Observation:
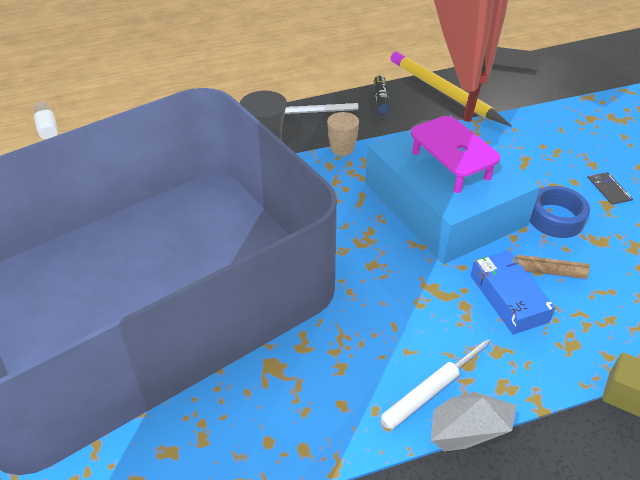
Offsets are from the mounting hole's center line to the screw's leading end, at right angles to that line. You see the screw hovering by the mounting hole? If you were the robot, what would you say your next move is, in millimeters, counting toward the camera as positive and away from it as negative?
+2.6 mm
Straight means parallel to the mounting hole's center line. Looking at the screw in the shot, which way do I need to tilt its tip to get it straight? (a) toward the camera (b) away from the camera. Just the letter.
b
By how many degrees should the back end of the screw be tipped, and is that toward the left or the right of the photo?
4°, toward the left.
